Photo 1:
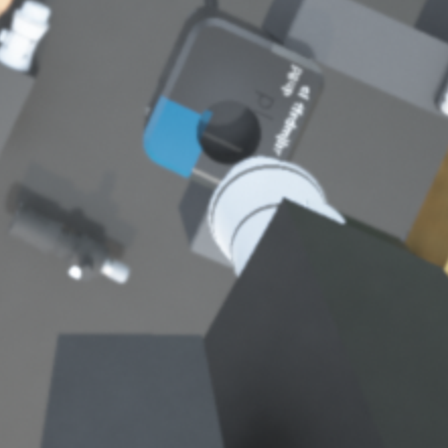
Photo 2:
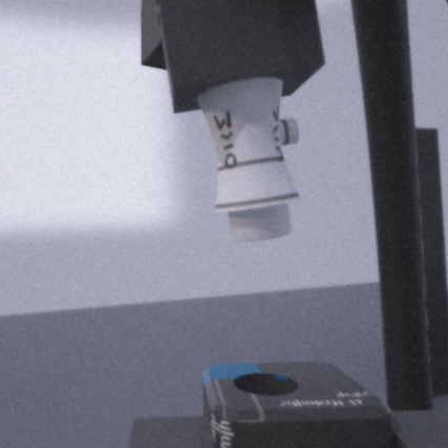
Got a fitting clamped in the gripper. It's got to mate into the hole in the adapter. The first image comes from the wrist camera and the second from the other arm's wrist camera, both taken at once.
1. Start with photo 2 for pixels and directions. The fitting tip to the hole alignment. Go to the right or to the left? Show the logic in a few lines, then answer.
Tip at (261, 236), hole at (265, 383)
Gap along the axis ≈ 28.3 mm
Pushed straight in, it lands at (269, 387)
Its miss has a component of 3.5 px to the right
Scale that way ≈ 5.38 px/mm
Offset = 3.5 / 5.38 = 0.7 mm
So: Left

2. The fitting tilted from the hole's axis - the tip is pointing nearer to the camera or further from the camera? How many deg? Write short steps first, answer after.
If it were straight, the fitting would be seen about 91° from end-on
It's seen about 83° from end-on
Its tail end leans 91 - 83 = 8° nearer to the camera, so its tip points further from the camera
So: Further, 8 degrees

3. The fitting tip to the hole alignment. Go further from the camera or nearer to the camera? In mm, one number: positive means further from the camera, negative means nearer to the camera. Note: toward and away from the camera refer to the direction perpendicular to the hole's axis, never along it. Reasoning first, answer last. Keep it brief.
Photo 2: tip at (261, 236), hole at (265, 383)
Photo 1: tip at (259, 191), hole at (228, 132)
Let g be the gap along the axis, d the offset away from photo 2's camera, and s the offset to the right in photo 2
s ≈ 0.7 mm
In photo 2 it looks 26.2 mm out along the axis: 0.95 g + 0.32 d = 26.2
In photo 1 it looks 9.4 mm out along the axis: 0.29 g - 0.79 d - 0.55 s = 9.4
Solving: g = 28.3 mm, d = -2.0 mm
So: 2.0
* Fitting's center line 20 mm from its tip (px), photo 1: (289, 277)
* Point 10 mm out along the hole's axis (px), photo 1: (234, 149)
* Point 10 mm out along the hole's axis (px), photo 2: (262, 330)
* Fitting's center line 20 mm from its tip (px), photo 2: (246, 136)
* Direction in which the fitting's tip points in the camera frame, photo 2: [0.15, 0.99, 0.00]
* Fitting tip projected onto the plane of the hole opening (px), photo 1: (239, 136)
